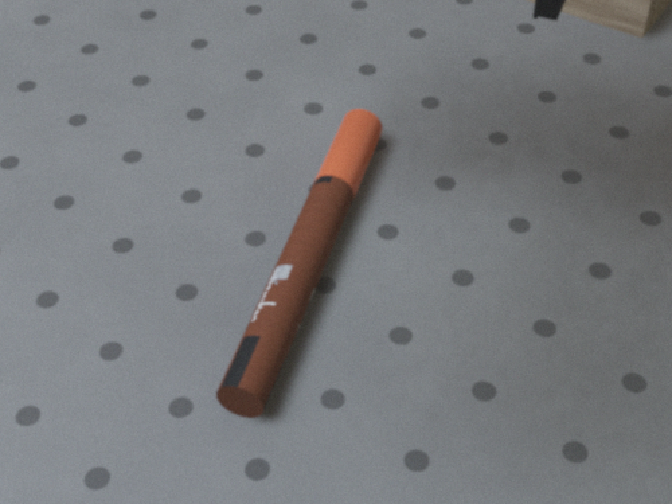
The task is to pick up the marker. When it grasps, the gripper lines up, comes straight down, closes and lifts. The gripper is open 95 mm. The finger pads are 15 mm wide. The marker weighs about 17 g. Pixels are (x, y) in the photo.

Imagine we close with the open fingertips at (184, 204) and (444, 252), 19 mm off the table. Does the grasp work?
No.
